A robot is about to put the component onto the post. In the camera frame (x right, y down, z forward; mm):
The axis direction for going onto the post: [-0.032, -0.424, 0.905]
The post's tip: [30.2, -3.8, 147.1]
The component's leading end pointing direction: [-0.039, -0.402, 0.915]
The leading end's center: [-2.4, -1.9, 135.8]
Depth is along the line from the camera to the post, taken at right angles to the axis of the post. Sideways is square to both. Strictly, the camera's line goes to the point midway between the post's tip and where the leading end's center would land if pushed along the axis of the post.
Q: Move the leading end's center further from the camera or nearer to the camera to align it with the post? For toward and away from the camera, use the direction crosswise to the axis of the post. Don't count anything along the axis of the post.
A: Further
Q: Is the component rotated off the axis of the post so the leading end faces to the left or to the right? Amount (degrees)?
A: 1° left
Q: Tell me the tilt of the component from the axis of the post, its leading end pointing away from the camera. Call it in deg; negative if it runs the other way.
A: 1
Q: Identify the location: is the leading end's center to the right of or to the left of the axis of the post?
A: Left
